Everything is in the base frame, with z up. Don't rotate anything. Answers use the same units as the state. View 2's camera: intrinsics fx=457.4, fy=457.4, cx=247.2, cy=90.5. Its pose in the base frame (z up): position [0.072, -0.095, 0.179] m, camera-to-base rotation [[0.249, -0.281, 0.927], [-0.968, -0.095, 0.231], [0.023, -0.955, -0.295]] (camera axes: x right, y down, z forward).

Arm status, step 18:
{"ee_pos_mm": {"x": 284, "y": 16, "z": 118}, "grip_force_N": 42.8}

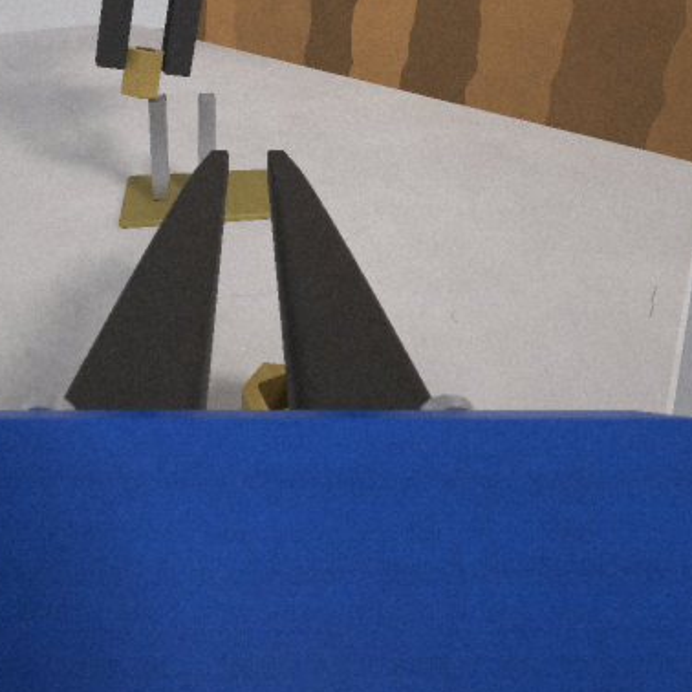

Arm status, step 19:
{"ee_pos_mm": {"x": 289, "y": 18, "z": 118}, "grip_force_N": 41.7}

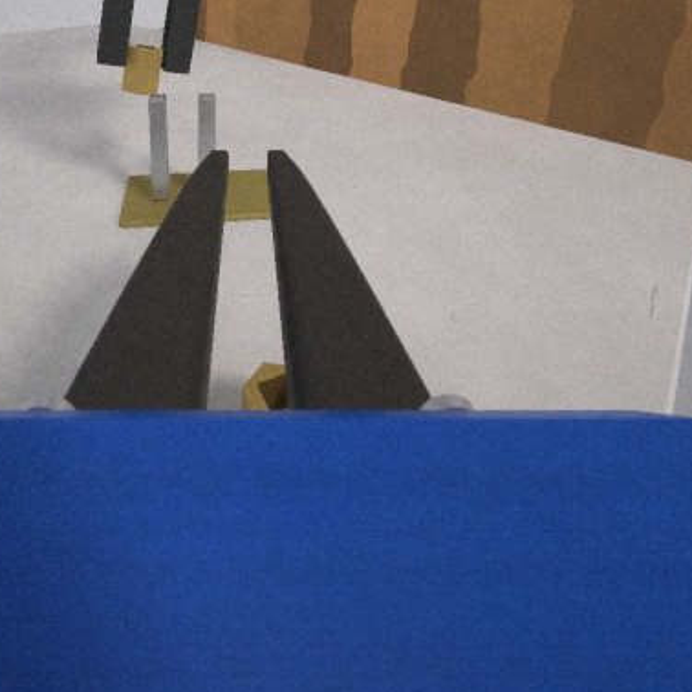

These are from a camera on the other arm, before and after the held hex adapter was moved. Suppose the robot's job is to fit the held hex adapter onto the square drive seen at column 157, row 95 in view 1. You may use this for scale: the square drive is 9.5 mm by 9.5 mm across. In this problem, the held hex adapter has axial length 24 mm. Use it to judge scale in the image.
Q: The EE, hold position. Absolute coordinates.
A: {"x": 289, "y": 18, "z": 118}
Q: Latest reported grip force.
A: 41.7 N
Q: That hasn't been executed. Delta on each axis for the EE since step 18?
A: {"x": 5, "y": 2, "z": 0}
